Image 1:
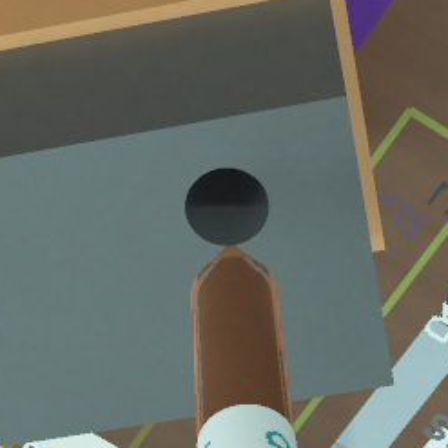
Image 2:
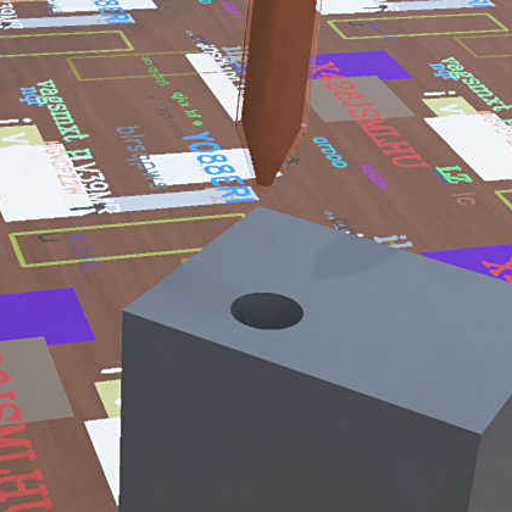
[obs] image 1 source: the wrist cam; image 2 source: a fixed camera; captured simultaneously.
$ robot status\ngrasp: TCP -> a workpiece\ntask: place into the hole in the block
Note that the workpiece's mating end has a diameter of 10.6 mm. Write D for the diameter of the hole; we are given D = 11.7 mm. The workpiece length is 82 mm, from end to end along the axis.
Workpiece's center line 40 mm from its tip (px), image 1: (246, 441)
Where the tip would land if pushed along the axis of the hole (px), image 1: (231, 190)
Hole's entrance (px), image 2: (266, 310)
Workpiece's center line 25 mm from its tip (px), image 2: (282, 23)

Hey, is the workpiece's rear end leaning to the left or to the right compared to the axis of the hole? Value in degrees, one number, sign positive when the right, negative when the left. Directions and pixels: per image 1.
3

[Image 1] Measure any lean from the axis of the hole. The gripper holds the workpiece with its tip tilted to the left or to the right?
The tip is tilted to the left.

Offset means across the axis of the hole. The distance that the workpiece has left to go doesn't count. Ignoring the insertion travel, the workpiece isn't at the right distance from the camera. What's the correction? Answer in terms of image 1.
Move it farther from the camera.

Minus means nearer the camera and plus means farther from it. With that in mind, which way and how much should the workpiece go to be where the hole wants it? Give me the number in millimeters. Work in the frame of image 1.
+2.5 mm
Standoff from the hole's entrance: 22.0 mm
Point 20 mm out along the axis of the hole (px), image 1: (226, 265)
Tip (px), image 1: (230, 254)
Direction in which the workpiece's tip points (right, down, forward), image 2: [-0.11, 0.90, 0.43]
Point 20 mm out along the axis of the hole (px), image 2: (276, 197)
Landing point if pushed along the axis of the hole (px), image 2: (254, 315)
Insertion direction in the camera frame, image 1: [0.05, -0.43, 0.90]

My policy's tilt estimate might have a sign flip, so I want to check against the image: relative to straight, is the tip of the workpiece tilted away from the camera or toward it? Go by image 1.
The tip is tilted toward the camera.

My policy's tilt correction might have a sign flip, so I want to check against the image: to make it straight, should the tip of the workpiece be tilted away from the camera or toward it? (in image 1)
The tip should be tilted away from the camera.
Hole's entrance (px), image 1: (226, 207)
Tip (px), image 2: (263, 188)
